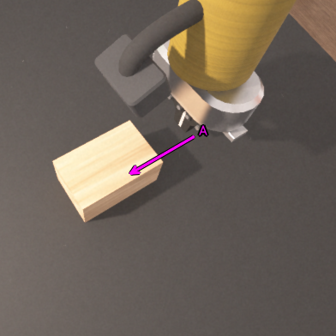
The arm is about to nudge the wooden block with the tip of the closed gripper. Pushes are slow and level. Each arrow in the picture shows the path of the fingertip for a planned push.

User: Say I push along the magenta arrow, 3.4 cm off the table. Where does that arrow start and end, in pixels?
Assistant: From (193, 137) to (131, 173)

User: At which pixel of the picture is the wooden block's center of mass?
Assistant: (107, 171)

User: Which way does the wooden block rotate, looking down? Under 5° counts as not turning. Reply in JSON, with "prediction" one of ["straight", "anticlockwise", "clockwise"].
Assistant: {"prediction": "clockwise"}
